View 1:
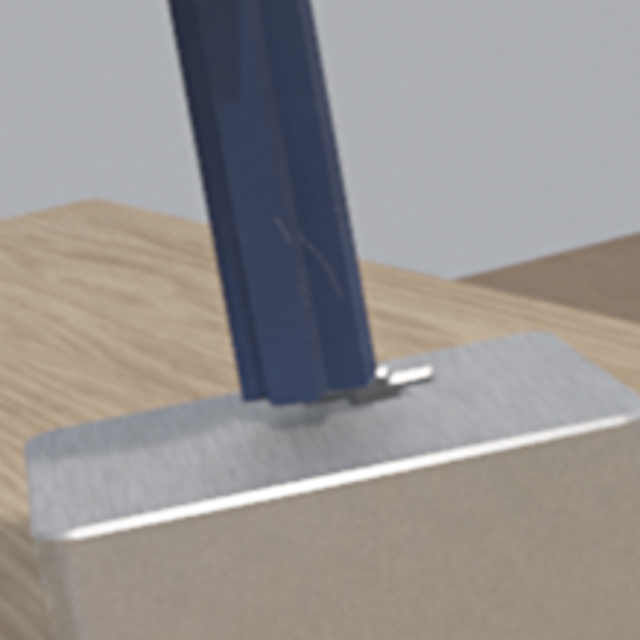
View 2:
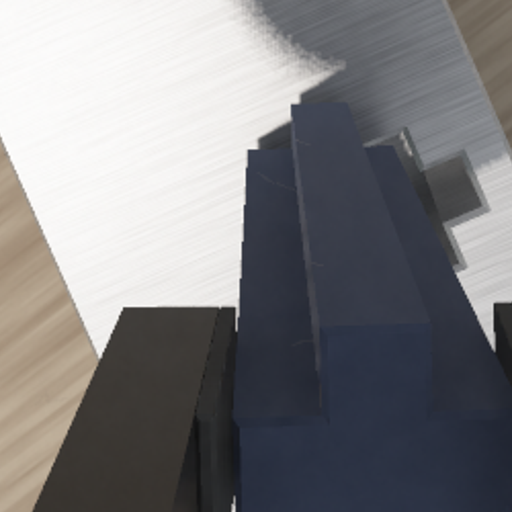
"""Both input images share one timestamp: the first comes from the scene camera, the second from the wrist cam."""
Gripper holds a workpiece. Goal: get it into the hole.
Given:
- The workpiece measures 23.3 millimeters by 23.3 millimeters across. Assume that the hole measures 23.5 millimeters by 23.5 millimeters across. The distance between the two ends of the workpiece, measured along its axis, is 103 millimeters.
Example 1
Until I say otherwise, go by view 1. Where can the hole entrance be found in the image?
(369, 387)
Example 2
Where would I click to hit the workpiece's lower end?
(311, 390)
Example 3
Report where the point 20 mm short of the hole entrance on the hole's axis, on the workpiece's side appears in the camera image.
(350, 280)
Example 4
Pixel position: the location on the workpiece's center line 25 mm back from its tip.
(285, 252)
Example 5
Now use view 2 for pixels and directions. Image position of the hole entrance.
(405, 210)
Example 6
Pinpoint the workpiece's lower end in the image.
(320, 174)
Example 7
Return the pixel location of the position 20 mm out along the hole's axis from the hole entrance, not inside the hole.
(415, 247)
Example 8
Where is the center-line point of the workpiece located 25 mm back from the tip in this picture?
(328, 215)
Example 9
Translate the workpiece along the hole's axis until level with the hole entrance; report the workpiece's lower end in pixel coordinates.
(320, 168)
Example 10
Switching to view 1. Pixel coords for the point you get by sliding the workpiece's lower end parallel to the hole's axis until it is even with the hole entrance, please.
(314, 411)
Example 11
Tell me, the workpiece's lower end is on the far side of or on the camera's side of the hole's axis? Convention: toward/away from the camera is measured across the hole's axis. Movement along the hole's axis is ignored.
camera's side
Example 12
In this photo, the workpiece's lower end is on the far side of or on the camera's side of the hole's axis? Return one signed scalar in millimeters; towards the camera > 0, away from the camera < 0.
11.4
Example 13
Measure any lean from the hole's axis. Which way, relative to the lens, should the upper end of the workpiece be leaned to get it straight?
Toward the lens
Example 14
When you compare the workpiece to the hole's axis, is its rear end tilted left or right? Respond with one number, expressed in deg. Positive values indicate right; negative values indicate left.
0
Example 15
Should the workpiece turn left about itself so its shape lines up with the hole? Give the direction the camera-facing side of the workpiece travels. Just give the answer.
no
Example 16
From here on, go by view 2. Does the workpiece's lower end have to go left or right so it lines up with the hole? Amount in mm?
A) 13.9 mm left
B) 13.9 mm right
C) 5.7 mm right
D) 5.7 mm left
B
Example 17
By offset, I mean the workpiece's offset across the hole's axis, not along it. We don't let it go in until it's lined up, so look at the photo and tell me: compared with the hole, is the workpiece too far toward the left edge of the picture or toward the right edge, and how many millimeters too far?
Toward the left edge, 13.9 mm
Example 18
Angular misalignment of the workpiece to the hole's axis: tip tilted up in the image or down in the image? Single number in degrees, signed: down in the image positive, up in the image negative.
1
